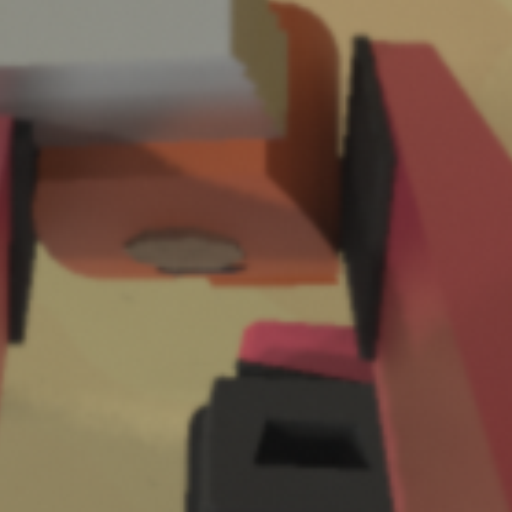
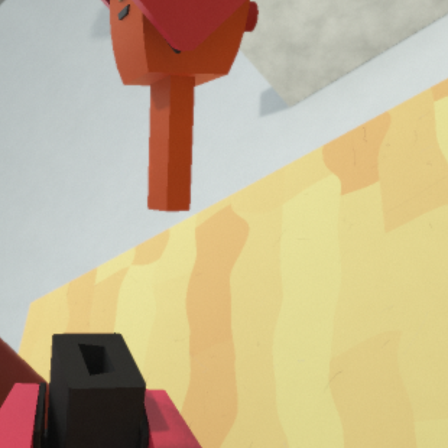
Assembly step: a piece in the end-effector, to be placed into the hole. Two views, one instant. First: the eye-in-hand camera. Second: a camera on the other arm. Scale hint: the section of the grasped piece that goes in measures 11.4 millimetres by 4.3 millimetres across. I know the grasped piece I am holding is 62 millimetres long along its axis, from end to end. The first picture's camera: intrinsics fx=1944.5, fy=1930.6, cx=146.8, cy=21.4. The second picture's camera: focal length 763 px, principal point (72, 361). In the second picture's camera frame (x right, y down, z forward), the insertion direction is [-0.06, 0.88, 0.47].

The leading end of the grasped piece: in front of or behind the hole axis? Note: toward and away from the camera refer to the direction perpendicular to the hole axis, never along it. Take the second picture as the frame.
Behind
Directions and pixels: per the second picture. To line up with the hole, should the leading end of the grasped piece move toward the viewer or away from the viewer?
Toward
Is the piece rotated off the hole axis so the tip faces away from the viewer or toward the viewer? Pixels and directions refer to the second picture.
Toward
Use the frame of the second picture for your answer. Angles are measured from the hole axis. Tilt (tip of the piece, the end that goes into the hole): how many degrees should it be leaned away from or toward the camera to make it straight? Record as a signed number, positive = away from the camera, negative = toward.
14.3°
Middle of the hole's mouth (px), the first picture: (312, 444)
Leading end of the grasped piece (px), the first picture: (277, 264)
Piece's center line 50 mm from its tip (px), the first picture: (141, 73)
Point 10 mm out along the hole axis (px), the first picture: (322, 425)
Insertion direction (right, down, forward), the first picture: [-0.02, 0.38, 0.92]
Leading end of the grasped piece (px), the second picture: (169, 210)
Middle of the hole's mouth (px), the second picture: (96, 358)
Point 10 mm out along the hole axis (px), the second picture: (101, 305)
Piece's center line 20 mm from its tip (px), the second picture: (172, 83)
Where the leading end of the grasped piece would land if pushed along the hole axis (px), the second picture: (152, 342)
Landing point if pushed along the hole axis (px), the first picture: (257, 329)
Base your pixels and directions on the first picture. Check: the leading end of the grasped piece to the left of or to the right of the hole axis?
Left
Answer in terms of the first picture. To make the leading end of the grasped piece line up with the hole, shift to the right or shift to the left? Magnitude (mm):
Right, 5 mm
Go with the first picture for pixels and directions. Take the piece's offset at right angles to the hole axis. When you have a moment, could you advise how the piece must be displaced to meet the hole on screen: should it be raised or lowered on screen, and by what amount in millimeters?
Lowered, 12 mm
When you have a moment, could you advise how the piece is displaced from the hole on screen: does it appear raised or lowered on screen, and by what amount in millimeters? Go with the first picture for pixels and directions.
Raised, 12 mm
